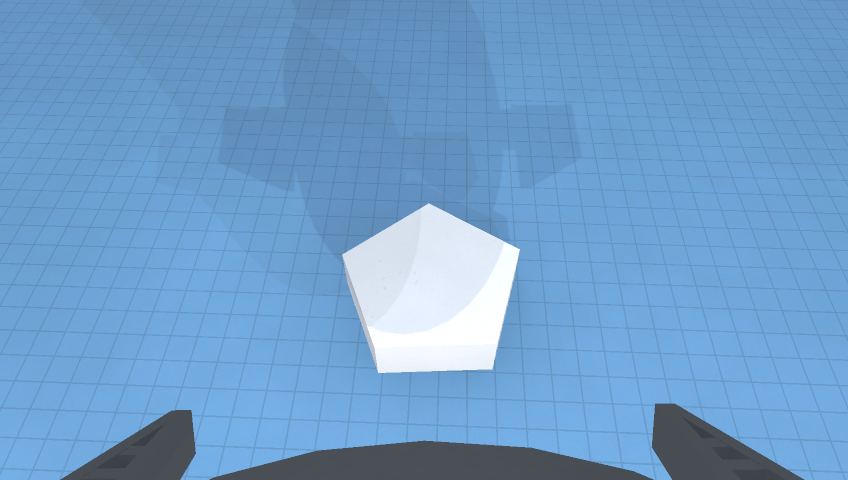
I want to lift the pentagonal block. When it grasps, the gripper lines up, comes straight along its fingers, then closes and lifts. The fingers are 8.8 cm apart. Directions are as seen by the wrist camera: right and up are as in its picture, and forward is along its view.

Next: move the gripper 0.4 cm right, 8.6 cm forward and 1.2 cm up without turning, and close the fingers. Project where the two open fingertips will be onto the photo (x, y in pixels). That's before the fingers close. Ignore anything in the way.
(303, 314) and (566, 311)

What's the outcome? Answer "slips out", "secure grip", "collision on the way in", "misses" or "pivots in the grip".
misses

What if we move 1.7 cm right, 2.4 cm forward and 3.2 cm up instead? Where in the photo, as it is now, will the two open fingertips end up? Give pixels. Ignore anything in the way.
(306, 259) and (687, 255)

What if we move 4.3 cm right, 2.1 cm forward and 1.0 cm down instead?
(418, 446) and (806, 440)

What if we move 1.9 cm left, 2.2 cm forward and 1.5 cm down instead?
(148, 467) and (535, 461)

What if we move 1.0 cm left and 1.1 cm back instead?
(110, 451) and (618, 444)
